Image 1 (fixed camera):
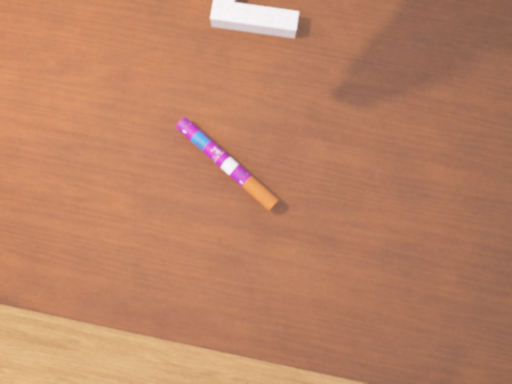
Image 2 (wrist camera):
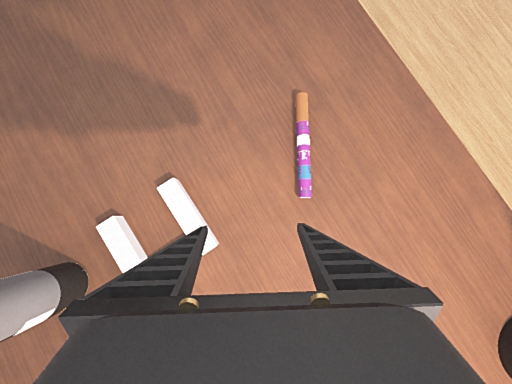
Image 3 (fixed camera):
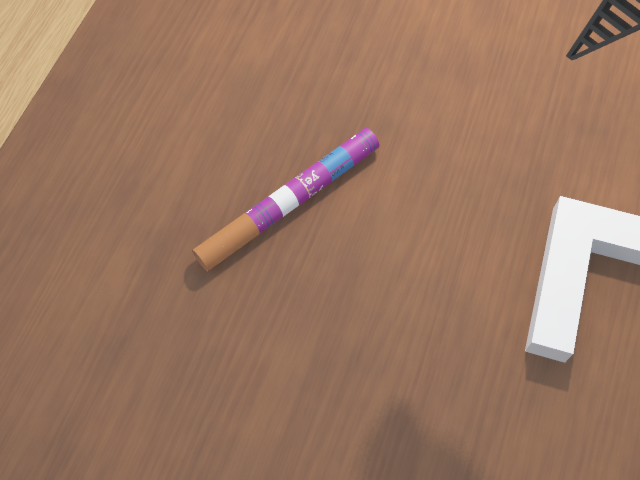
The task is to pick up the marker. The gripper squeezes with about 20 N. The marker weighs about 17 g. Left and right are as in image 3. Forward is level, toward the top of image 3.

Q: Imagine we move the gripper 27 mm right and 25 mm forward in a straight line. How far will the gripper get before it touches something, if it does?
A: All the way
